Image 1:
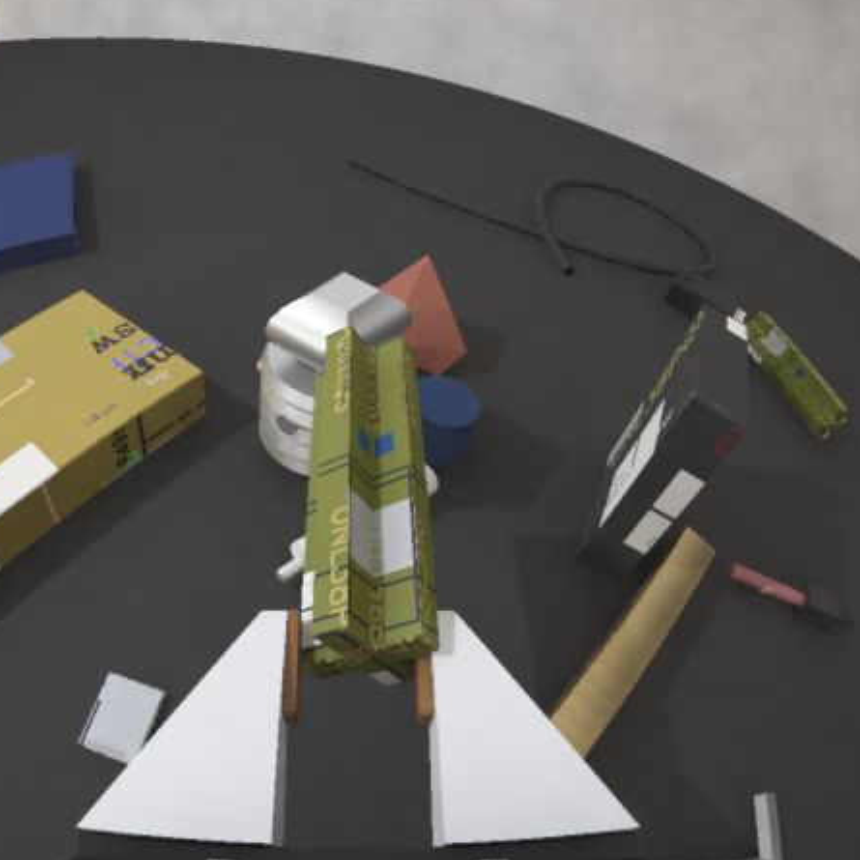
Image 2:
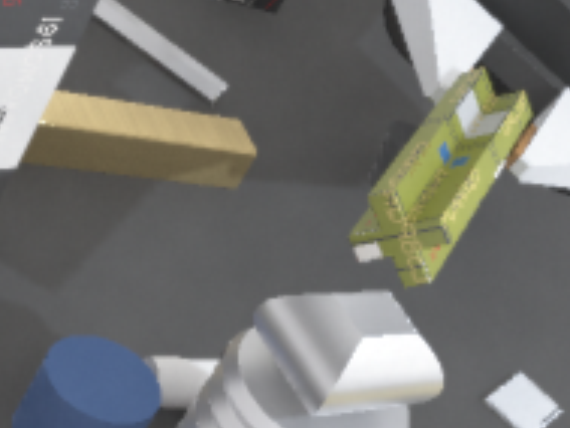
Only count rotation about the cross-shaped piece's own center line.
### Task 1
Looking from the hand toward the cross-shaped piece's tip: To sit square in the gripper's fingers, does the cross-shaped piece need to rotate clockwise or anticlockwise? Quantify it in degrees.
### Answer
clockwise, 31°
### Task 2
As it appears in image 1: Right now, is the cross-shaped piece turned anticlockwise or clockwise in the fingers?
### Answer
anticlockwise
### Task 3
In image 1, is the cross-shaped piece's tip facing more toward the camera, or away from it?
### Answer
away
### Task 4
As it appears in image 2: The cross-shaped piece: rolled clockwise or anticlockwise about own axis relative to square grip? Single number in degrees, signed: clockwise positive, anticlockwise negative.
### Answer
31
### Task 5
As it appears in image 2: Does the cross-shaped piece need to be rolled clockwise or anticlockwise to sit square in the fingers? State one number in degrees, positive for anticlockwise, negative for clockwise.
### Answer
31
